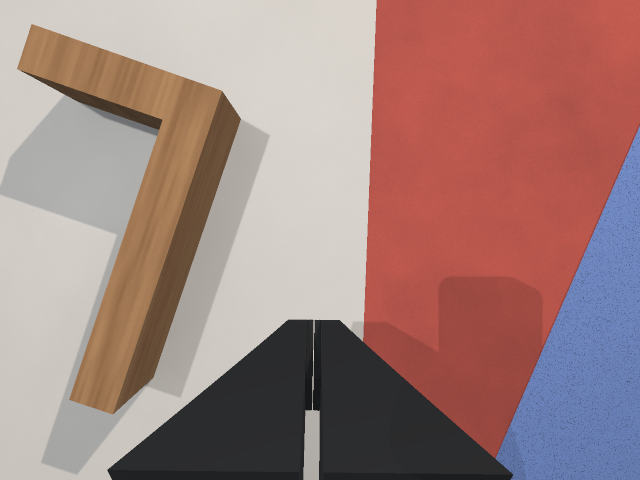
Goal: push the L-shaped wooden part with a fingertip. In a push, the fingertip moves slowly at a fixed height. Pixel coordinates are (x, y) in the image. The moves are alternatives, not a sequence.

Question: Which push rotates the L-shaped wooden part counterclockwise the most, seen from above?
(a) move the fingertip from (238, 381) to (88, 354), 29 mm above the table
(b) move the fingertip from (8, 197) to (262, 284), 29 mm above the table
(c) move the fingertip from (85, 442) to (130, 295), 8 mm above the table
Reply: (b)

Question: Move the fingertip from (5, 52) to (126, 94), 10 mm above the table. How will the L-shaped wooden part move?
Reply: It slides, and turns clockwise by about 20° (seen from above).

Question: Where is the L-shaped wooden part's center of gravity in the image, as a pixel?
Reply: (151, 197)

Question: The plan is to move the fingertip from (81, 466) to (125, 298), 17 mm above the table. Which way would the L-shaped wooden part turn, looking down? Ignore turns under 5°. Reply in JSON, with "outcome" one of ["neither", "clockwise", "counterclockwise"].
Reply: {"outcome": "neither"}
